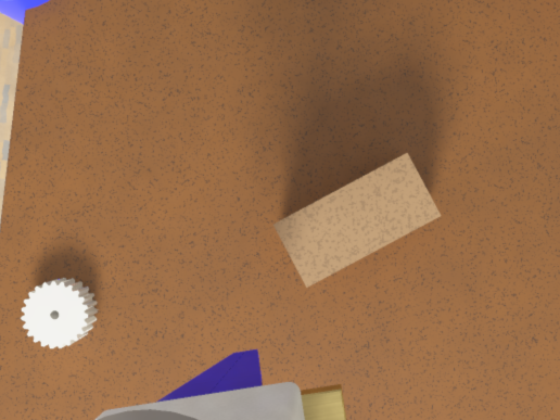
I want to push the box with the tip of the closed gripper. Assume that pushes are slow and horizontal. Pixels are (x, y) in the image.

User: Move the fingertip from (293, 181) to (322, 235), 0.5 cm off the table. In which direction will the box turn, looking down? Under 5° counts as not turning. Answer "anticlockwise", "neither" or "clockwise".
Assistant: anticlockwise
